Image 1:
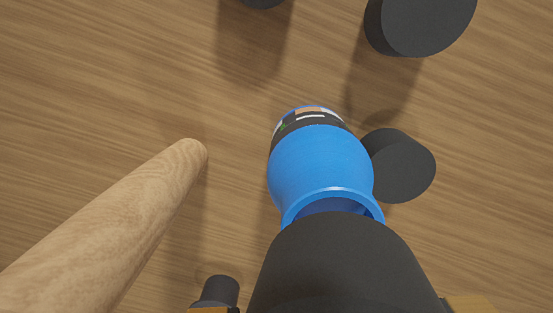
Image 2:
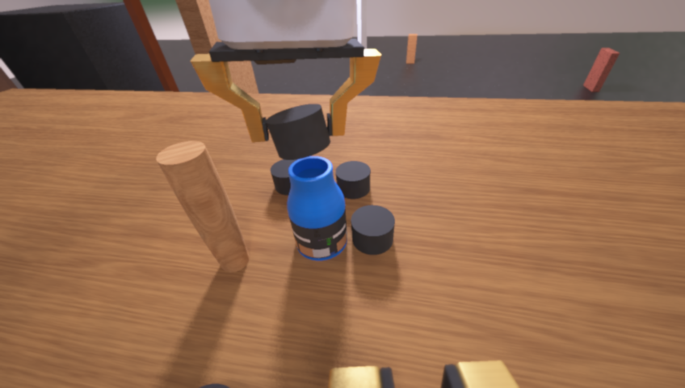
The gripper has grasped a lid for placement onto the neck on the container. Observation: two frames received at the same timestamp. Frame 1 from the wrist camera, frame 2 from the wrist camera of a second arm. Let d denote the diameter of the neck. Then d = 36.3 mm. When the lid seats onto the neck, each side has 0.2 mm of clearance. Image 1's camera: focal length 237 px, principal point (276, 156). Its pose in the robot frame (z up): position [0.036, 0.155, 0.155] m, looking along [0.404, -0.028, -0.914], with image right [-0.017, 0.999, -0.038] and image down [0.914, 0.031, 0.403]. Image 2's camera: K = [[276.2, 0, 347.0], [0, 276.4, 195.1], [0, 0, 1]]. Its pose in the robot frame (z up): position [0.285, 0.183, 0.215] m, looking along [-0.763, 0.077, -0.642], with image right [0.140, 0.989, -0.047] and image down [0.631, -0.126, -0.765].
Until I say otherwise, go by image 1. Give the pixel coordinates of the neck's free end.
(332, 232)

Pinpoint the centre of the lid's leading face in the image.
(337, 279)

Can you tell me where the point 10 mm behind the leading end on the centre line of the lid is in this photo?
(340, 310)

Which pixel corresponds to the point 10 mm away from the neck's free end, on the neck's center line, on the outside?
(338, 255)

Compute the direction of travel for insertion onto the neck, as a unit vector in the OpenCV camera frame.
[0.04, -0.40, 0.91]

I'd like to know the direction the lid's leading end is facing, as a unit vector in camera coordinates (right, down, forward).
[0.18, -0.25, 0.95]

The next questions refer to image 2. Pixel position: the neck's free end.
(310, 167)

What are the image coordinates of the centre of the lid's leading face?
(304, 147)

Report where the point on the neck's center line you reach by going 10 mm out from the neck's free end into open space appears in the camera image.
(308, 157)

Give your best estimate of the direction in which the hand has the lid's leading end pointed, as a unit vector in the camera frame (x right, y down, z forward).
[0.22, 0.83, 0.52]

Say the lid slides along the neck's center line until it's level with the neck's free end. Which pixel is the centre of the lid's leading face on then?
(308, 167)

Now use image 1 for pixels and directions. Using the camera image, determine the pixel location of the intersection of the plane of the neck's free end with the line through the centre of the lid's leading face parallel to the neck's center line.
(327, 232)

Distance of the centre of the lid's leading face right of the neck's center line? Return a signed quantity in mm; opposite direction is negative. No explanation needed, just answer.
-1.8

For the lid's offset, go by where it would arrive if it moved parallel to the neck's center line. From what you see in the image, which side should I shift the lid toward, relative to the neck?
The right

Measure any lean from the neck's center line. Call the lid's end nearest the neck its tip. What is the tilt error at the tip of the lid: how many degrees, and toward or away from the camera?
11° away from the camera

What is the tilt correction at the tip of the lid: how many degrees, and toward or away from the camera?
11° toward the camera
